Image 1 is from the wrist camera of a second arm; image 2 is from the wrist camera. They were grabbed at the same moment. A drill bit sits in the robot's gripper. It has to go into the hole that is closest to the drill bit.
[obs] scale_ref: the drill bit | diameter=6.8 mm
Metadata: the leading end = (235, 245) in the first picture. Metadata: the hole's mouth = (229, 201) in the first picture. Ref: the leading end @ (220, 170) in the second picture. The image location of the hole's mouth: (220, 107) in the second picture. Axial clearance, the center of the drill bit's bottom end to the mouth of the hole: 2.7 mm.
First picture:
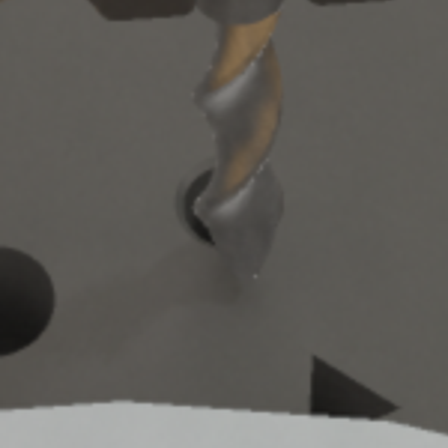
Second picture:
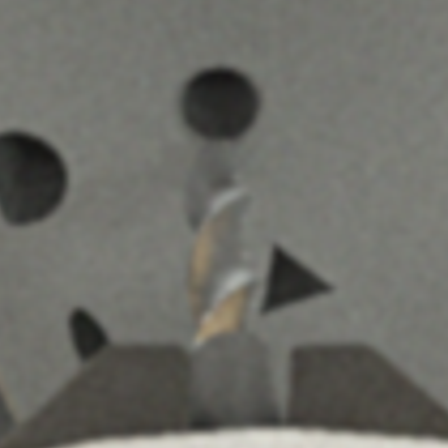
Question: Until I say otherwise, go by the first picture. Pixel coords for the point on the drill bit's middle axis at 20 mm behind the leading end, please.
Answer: (236, 120)
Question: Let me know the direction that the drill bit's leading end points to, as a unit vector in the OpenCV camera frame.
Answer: [0.05, 0.54, 0.84]
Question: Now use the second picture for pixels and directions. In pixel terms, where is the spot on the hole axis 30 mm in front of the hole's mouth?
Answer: (221, 236)
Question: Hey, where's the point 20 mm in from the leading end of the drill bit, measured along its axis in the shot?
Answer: (225, 262)
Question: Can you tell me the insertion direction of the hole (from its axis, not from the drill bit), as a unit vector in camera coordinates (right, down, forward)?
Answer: [-0.01, -0.38, 0.92]
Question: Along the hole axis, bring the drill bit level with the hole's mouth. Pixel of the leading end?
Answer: (220, 160)
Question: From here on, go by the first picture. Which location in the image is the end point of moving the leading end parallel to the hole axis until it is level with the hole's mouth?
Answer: (235, 261)
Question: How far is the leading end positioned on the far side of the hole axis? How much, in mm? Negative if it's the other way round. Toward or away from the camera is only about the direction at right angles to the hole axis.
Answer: -6
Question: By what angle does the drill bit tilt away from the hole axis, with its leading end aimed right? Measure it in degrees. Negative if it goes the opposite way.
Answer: -1
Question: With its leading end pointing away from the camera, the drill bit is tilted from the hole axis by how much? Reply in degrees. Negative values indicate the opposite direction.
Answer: 1
